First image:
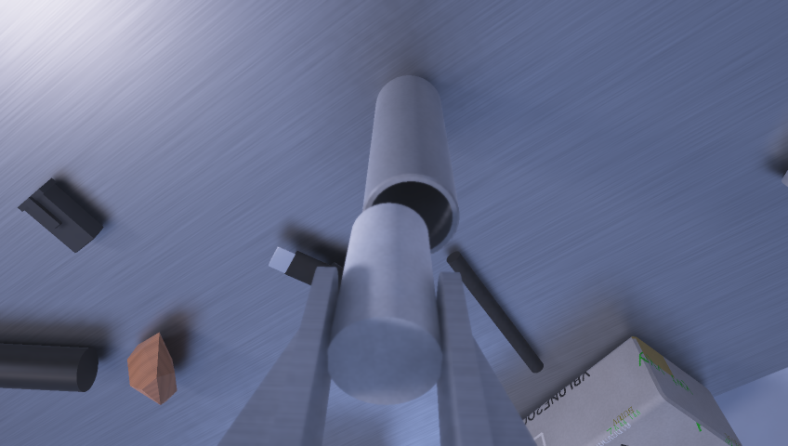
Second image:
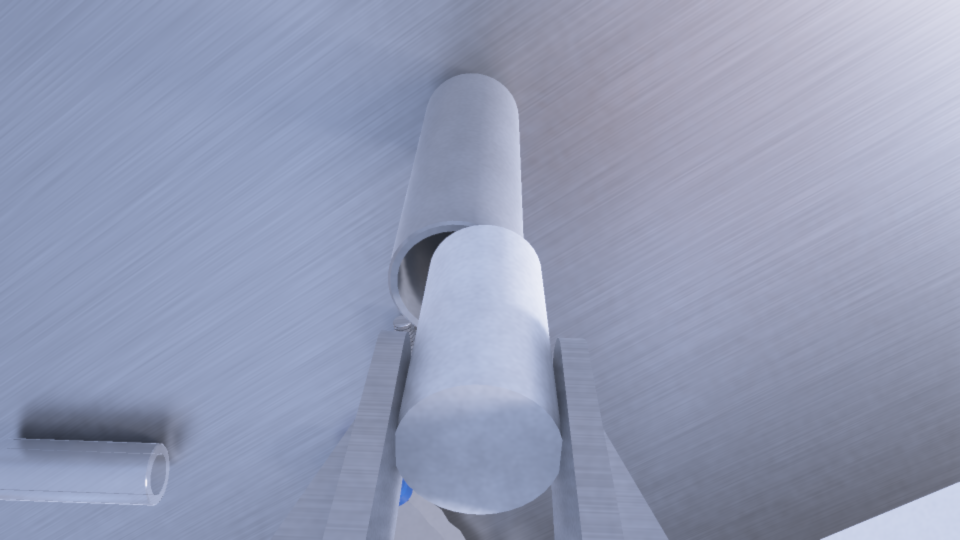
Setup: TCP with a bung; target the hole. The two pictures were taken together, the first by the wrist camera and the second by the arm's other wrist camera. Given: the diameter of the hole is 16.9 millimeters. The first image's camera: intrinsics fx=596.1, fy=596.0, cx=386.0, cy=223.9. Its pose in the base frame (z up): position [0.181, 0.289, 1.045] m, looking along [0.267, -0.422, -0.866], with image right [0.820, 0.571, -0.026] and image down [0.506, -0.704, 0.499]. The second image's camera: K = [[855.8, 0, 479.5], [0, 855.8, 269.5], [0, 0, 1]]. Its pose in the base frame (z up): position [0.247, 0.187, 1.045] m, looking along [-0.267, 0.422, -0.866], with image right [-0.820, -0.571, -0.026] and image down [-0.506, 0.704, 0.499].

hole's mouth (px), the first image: (410, 218)
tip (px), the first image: (389, 237)
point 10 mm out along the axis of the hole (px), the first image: (411, 245)
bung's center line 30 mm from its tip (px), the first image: (385, 336)
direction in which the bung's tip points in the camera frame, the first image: [0.03, -0.50, 0.87]
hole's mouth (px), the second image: (456, 283)
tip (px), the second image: (485, 274)
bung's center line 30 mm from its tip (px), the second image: (479, 414)
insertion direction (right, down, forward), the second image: [0.03, -0.50, 0.87]
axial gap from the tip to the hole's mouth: 2.4 mm
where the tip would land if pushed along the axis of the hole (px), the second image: (485, 266)
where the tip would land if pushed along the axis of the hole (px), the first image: (389, 231)
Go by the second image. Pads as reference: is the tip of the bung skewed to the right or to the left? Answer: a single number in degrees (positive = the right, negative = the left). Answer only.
0
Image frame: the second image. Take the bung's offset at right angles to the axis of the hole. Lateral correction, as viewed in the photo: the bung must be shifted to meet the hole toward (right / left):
Left
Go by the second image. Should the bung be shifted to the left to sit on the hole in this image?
Yes
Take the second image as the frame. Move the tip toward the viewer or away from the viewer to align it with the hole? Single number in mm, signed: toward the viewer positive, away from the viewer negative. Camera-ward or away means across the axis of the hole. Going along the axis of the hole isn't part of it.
-3.2
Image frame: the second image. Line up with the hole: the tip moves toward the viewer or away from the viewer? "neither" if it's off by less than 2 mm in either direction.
away
